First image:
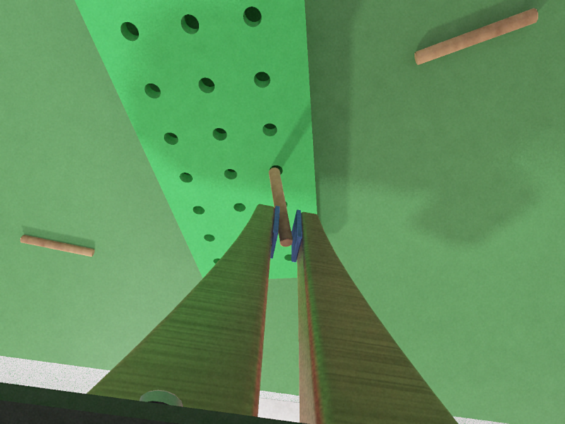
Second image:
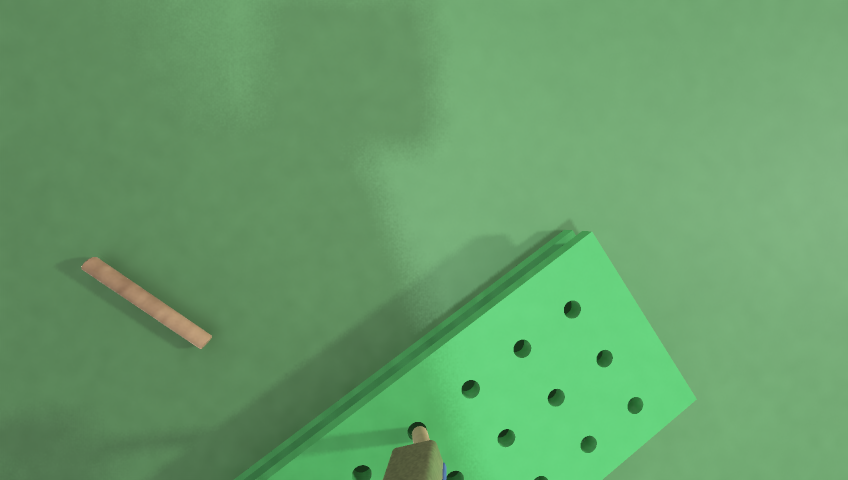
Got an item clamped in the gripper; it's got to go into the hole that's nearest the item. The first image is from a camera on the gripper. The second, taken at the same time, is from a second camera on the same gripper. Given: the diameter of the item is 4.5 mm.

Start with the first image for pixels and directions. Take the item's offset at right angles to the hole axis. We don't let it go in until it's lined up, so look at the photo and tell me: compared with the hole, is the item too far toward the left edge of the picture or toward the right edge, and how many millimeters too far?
Toward the left edge, 0.8 mm
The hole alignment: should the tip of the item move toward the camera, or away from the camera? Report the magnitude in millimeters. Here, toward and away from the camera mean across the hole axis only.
Toward, 0.3 mm
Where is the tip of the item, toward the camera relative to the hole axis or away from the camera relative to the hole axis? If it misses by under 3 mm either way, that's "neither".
neither
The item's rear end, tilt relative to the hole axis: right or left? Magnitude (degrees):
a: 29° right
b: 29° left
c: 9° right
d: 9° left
c
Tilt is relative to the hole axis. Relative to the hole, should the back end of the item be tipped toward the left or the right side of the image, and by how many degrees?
Toward the left side, 9 degrees
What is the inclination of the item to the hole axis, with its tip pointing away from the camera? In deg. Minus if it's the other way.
-1
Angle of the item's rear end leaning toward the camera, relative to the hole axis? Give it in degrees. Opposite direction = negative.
-1
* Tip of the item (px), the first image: (274, 171)
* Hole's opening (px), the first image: (276, 170)
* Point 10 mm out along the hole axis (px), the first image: (275, 186)
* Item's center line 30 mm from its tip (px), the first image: (283, 226)
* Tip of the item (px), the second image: (419, 434)
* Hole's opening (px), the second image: (417, 431)
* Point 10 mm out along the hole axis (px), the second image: (422, 452)
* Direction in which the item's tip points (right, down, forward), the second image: [-0.12, 0.09, 0.99]
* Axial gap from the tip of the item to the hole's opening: 0.4 mm
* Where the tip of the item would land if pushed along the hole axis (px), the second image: (419, 433)
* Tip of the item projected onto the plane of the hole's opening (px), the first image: (274, 171)
